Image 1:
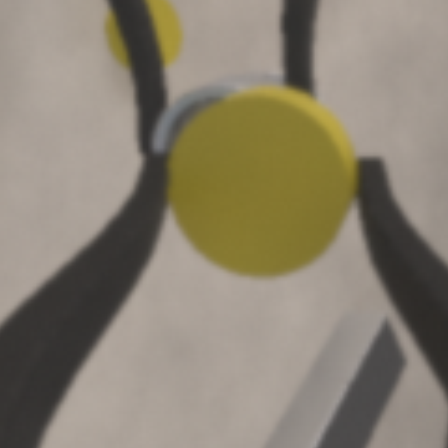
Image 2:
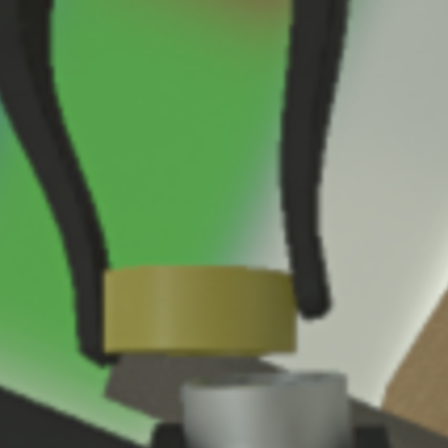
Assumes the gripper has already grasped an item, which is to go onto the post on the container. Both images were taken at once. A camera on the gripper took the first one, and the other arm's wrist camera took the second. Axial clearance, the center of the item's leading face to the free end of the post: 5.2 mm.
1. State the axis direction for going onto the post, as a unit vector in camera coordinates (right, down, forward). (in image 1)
[0.18, -0.04, 0.98]
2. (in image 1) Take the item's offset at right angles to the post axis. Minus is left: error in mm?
13 mm
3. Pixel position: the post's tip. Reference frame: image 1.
[218, 153]
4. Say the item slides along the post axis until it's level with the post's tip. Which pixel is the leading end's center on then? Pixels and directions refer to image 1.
[275, 169]
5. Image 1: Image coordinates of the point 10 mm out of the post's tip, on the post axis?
[208, 157]
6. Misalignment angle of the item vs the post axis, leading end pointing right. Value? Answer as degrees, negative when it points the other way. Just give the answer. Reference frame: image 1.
3
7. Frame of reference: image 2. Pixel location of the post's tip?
[264, 378]
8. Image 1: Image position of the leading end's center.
[271, 172]
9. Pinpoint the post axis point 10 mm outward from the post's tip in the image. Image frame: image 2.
[261, 326]
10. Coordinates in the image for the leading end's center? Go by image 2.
[201, 353]
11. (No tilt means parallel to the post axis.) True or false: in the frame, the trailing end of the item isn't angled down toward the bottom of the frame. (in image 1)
False
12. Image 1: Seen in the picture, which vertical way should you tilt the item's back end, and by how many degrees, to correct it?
Up, 6°
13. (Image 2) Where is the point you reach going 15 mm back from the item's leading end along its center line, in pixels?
[201, 278]
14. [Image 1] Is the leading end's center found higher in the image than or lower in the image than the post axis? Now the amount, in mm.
lower, 3 mm
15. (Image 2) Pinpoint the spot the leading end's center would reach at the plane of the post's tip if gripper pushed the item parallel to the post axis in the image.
[202, 379]
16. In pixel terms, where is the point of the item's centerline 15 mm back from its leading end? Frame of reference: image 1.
[256, 187]
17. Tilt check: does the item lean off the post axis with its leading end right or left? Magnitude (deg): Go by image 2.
left, 4 degrees
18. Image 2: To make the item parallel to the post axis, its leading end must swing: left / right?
right
